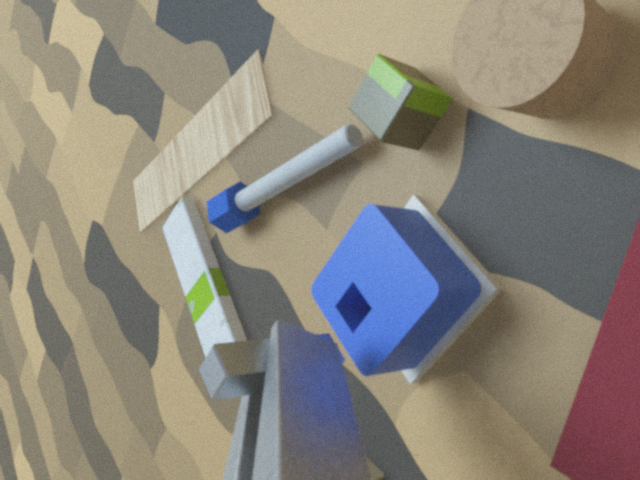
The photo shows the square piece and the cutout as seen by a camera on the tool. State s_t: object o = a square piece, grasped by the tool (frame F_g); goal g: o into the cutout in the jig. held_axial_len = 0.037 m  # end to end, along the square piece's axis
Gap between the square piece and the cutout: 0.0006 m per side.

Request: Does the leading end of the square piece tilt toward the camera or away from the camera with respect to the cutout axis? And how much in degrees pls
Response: 0°
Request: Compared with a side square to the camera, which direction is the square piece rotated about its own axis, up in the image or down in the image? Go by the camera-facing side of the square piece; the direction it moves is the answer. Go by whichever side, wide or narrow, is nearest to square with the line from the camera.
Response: Up
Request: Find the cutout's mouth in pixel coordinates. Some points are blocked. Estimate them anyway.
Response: (352, 307)
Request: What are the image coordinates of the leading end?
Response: (330, 357)
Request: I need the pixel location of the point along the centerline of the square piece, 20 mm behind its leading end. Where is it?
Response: (270, 364)
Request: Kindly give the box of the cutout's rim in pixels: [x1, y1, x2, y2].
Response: [334, 281, 372, 333]
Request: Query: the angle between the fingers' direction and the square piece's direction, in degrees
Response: 58
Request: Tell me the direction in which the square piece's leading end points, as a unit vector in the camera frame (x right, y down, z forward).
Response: [0.74, 0.04, 0.67]
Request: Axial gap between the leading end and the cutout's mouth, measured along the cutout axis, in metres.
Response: 0.0090 m
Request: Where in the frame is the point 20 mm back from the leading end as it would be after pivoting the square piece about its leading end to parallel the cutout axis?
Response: (270, 364)
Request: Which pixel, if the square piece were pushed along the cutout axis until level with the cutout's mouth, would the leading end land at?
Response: (353, 354)
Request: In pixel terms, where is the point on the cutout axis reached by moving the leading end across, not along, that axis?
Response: (329, 308)
